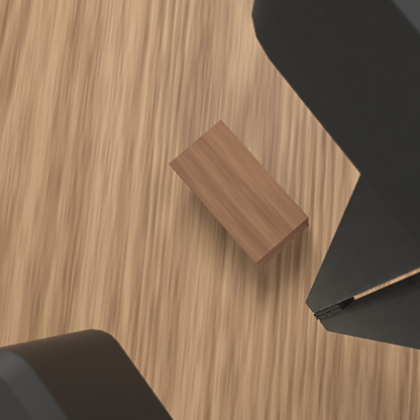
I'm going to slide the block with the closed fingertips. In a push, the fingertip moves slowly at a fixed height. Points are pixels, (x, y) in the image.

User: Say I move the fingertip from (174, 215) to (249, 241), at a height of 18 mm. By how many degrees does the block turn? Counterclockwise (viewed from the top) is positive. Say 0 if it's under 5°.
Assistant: 7
